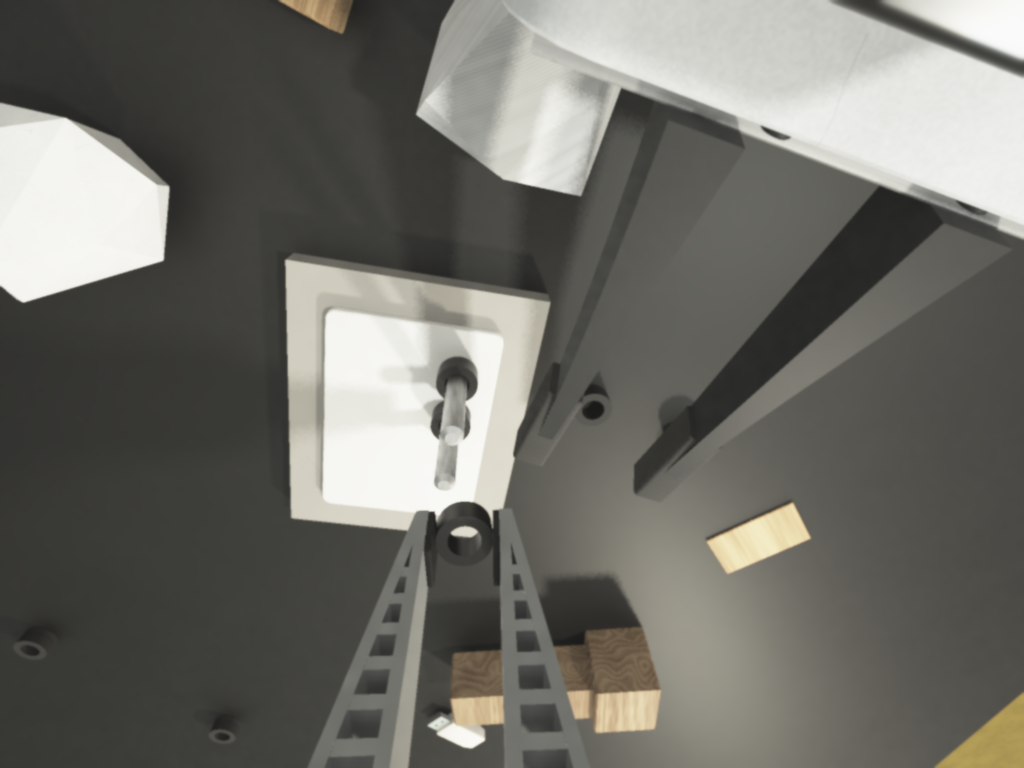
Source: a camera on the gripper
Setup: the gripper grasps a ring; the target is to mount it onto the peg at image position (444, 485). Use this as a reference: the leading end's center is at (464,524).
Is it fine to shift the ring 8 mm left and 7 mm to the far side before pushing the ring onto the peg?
No. Swing the ring's back end 2° left and 12° to the far side, pivoting on its leading end. Then make that move, and push it straight on.
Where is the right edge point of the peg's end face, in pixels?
(450,486)
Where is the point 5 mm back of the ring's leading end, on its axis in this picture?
(464,533)
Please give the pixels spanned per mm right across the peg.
2.8
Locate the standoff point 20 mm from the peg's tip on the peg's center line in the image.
(439,526)
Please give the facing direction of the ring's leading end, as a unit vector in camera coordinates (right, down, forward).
[-0.09, -0.30, 0.95]
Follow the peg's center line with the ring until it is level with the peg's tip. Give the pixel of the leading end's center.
(466,471)
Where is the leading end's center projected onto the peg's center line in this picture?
(438,539)
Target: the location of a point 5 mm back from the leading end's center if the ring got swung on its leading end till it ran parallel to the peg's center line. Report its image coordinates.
(463,536)
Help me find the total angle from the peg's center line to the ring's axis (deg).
12°
